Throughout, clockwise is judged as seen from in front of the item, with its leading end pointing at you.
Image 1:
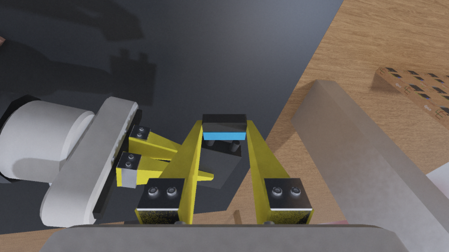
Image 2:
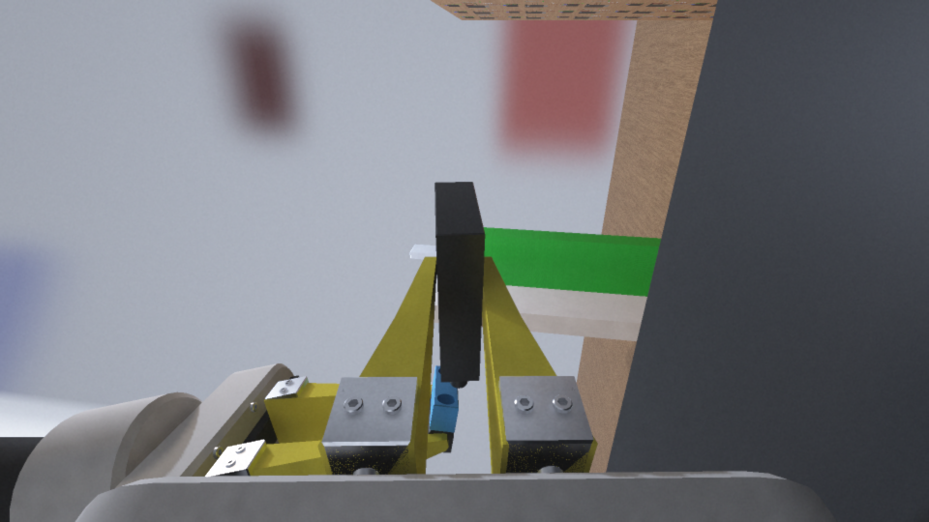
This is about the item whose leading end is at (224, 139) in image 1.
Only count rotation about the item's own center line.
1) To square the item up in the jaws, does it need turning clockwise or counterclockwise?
Counterclockwise
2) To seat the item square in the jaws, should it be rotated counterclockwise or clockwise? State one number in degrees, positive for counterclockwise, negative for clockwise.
3.2
